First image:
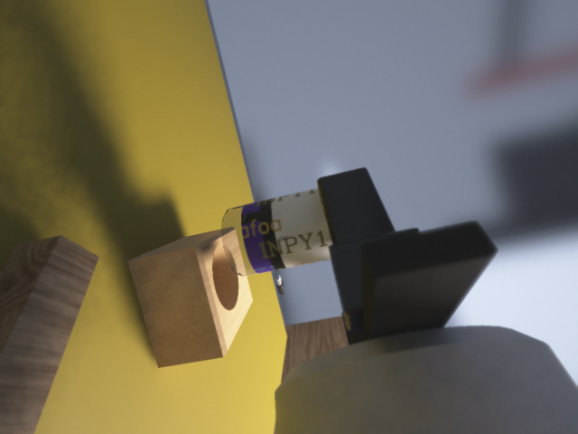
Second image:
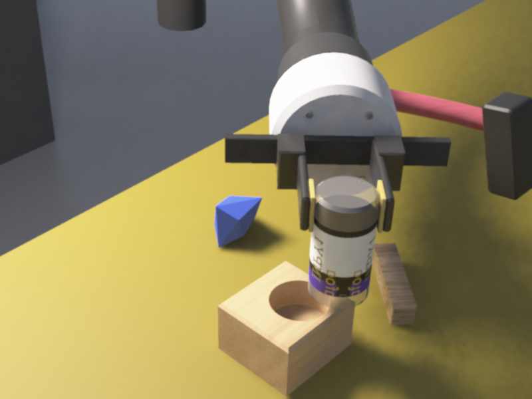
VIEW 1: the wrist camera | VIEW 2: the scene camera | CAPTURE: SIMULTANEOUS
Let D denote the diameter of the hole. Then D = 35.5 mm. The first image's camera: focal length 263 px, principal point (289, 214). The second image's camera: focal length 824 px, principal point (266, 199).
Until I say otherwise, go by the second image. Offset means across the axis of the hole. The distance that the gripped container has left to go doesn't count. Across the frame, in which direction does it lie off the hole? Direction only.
right
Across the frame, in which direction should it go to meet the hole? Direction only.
left
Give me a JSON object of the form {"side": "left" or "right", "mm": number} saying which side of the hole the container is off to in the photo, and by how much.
{"side": "right", "mm": 21.3}
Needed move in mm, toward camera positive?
-3.2 mm
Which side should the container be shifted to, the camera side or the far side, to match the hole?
The far side, 3.2 mm.
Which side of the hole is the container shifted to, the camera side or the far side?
The camera side, 3.2 mm.
